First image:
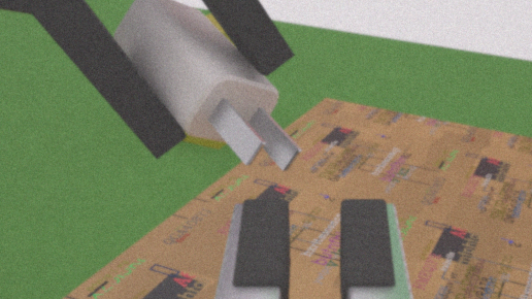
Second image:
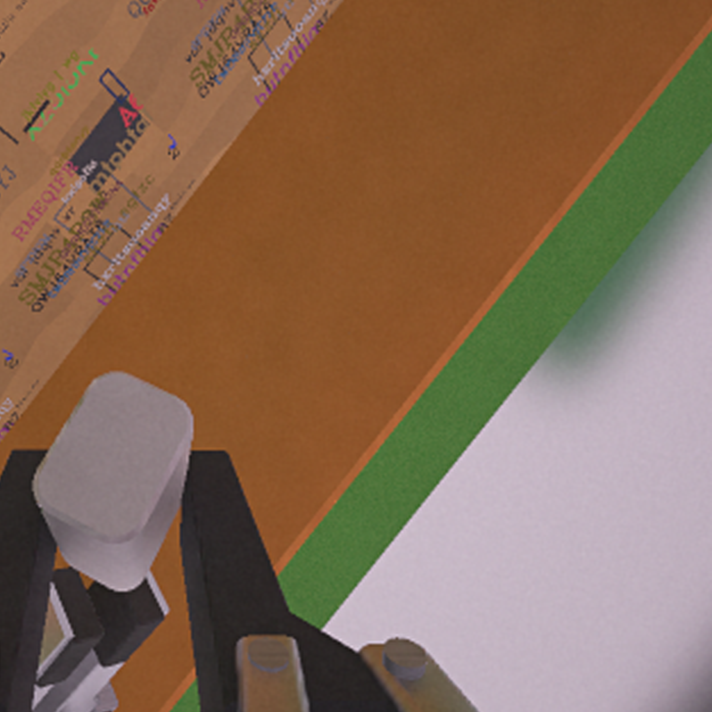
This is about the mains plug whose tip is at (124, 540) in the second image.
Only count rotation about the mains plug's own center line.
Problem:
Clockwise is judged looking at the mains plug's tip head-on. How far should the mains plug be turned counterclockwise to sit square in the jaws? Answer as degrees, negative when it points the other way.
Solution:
-28
